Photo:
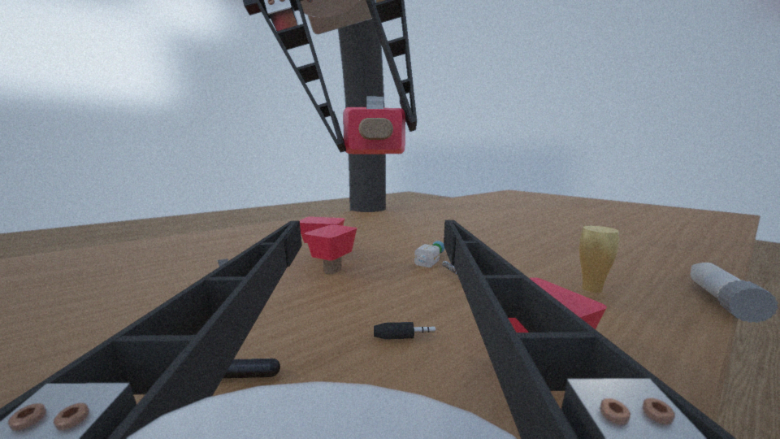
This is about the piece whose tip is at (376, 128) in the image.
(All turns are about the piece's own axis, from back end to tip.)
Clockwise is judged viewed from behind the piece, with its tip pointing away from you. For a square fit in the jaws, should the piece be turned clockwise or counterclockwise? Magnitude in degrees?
Clockwise, 16.8 degrees
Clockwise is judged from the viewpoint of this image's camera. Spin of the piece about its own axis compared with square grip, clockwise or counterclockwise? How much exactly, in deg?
Clockwise, 16.8 degrees
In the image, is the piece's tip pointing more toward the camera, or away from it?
Toward
